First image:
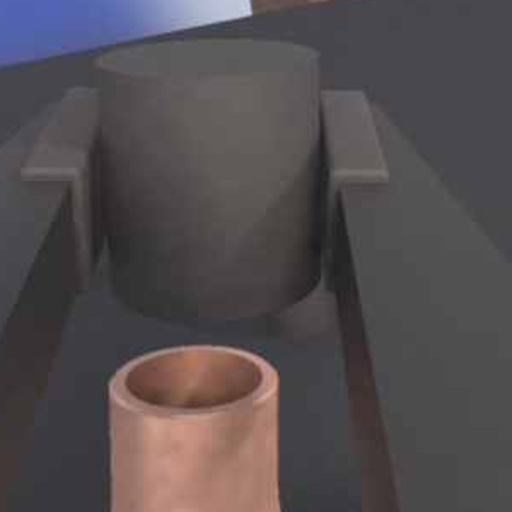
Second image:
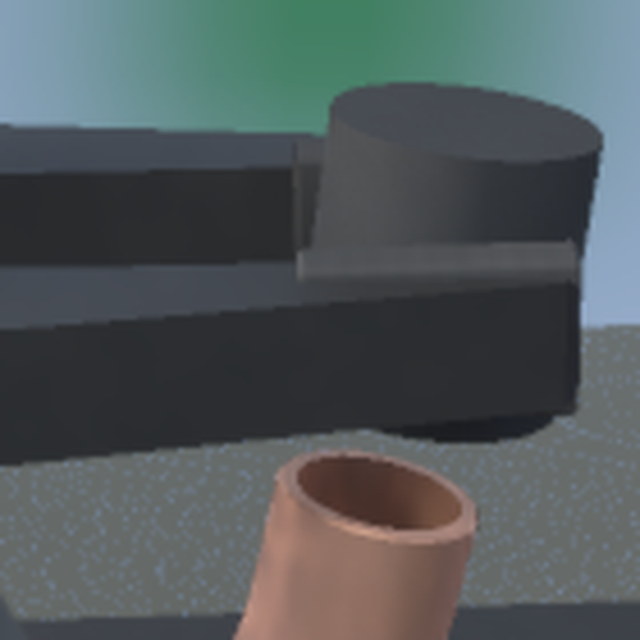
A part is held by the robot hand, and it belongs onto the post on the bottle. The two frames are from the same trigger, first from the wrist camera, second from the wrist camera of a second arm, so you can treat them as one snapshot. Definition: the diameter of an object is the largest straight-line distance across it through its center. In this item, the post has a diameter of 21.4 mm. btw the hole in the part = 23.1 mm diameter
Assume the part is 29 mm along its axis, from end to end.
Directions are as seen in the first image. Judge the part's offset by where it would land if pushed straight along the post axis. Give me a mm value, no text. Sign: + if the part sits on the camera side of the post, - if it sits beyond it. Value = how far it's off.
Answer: -1.6
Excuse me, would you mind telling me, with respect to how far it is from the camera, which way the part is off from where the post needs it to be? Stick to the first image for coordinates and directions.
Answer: Too far from the camera
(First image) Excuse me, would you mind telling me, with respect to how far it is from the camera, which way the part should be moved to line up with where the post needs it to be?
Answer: Nearer the camera
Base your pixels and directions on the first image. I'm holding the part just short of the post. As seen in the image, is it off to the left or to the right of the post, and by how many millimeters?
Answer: To the right, 3.0 mm
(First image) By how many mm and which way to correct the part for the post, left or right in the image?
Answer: 3.0 mm left
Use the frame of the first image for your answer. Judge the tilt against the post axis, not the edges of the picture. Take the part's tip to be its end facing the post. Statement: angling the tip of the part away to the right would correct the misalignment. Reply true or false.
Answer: false
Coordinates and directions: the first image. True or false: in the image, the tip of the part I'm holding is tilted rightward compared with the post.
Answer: True
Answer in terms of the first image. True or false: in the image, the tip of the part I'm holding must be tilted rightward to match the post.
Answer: False
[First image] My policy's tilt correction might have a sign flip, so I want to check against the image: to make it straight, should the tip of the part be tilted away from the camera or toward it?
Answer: The tip should be tilted toward the camera.
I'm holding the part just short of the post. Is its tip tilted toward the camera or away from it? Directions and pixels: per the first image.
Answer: Away from the camera.
